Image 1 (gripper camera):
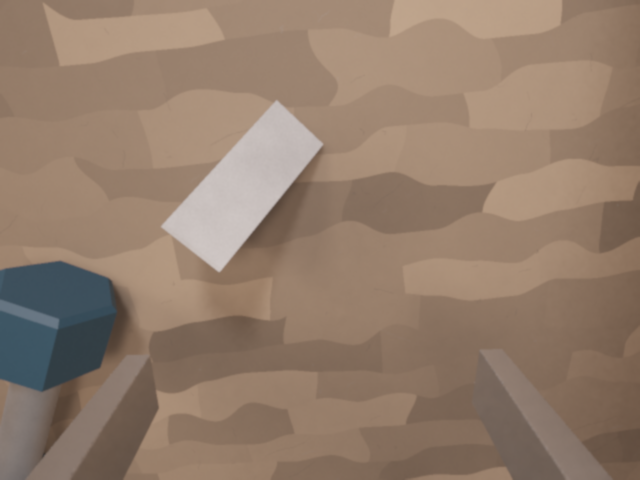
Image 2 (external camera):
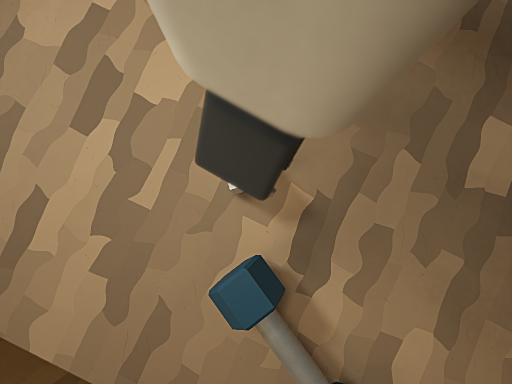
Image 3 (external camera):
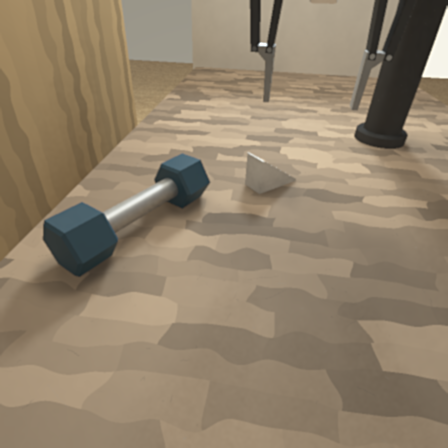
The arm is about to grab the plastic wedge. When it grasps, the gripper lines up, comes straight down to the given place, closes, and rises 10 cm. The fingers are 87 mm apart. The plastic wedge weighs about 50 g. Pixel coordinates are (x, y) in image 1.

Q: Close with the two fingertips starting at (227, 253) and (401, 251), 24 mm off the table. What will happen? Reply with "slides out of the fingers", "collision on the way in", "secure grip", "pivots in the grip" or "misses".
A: collision on the way in
